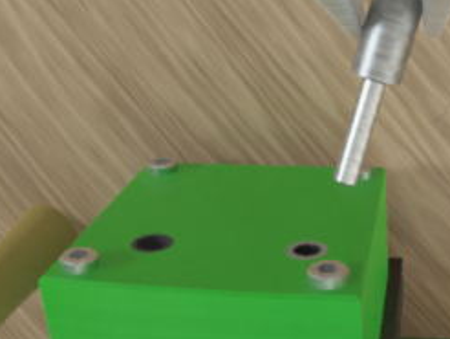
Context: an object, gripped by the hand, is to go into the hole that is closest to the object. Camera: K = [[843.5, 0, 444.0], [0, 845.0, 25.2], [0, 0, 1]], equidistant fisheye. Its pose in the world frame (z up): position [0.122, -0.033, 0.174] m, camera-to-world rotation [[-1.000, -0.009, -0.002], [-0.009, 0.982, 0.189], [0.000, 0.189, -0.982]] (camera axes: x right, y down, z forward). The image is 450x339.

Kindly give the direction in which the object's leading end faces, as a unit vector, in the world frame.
[0.28, 0.95, 0.14]
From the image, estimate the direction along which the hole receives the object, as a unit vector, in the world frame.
[-0.01, 1.00, 0.00]
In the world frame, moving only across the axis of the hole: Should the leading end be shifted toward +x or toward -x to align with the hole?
+x
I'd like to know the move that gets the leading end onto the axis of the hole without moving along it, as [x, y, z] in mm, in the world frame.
[6.8, 0.1, -0.6]
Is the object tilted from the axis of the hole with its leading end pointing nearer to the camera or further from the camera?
nearer
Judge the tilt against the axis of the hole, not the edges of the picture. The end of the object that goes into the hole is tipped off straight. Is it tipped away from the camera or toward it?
toward
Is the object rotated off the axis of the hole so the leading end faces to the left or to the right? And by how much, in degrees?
18° left
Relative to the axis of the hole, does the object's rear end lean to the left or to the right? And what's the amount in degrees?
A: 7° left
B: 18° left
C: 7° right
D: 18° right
D
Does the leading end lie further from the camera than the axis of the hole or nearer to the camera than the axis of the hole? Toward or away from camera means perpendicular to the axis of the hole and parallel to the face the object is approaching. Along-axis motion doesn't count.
nearer
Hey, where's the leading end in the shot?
(344, 183)
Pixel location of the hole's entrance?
(306, 250)
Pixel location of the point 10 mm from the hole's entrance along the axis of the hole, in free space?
(303, 195)
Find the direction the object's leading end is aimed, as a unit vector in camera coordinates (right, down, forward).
[-0.29, 0.96, 0.04]
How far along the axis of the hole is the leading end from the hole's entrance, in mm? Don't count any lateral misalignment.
12.4 mm
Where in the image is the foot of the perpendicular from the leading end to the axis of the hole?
(302, 181)
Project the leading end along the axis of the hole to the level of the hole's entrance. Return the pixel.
(347, 252)
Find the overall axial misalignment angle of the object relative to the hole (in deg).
19
